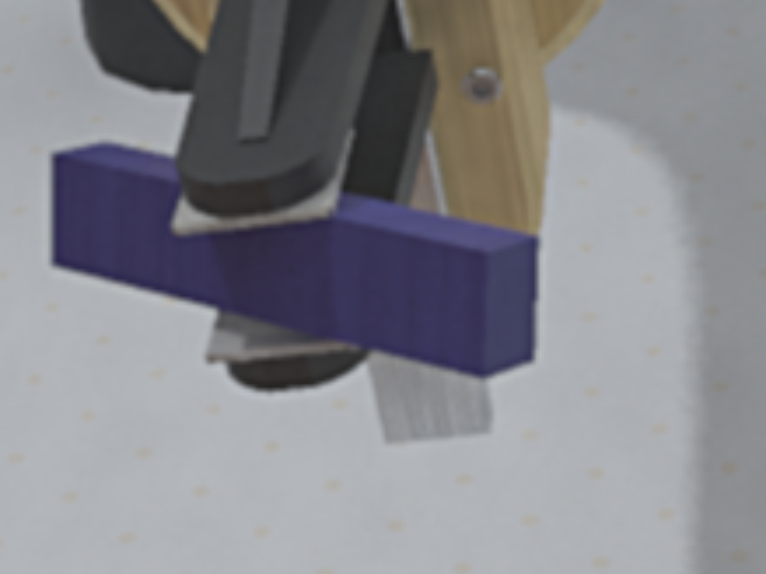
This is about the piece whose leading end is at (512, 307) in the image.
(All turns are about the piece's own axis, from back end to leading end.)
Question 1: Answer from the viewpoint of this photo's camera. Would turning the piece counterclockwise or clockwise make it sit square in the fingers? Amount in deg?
Counterclockwise, 19°
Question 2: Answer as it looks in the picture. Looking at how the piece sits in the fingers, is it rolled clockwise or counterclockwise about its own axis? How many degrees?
Clockwise, 19°
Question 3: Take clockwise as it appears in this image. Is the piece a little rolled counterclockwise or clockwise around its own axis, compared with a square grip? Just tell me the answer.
Clockwise
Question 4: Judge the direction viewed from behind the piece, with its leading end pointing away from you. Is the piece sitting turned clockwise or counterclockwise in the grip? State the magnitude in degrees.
Counterclockwise, 19°
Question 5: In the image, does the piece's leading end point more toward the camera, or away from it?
Toward
